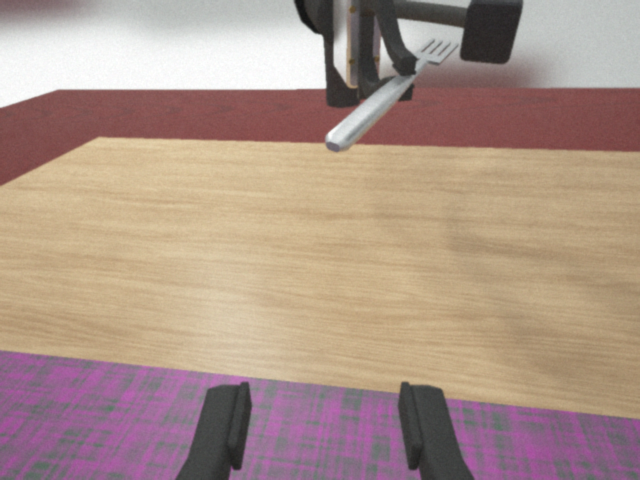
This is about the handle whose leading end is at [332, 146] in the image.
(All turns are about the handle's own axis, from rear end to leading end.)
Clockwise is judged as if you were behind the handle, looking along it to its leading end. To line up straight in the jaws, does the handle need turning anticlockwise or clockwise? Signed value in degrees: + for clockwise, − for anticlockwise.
3
